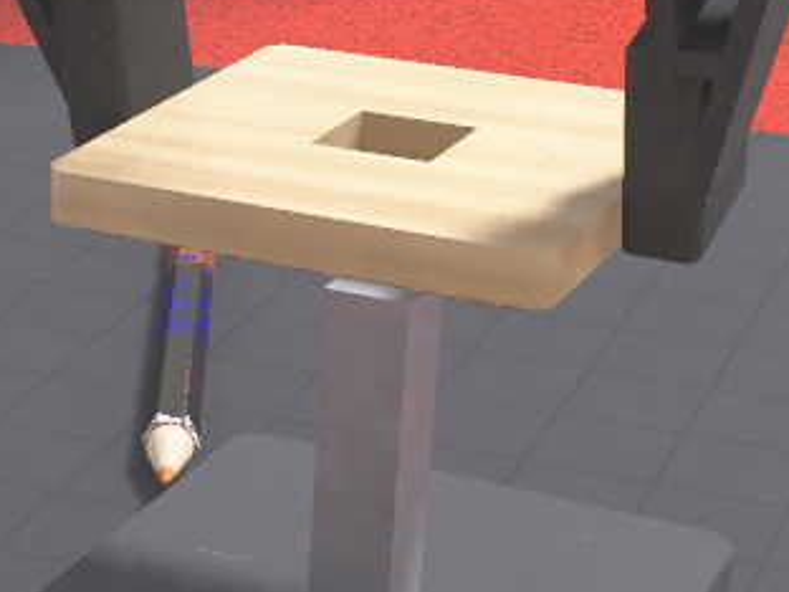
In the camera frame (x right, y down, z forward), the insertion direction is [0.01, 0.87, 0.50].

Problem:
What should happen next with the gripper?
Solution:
It's lined up and straight, so push it straight on.
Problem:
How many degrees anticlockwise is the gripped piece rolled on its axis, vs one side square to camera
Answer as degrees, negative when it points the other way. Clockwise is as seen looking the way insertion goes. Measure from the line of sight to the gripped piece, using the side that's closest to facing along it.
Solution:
-22
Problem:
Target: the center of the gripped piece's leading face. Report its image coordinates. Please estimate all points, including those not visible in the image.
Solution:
(391, 190)
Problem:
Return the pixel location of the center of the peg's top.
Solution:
(385, 281)
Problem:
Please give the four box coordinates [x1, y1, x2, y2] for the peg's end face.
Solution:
[324, 260, 445, 303]
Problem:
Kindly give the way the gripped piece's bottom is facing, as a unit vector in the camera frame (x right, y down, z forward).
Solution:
[0.01, 0.87, 0.50]
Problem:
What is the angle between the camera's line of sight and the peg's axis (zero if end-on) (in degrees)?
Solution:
70 degrees
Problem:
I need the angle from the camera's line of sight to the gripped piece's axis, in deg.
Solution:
72 degrees
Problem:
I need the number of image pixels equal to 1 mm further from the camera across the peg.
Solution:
3.8
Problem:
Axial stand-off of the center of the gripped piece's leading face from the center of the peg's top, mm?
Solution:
8.6 mm
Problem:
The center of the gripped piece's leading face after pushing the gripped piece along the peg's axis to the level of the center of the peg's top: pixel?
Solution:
(384, 282)
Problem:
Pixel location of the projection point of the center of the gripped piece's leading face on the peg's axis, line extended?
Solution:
(391, 189)
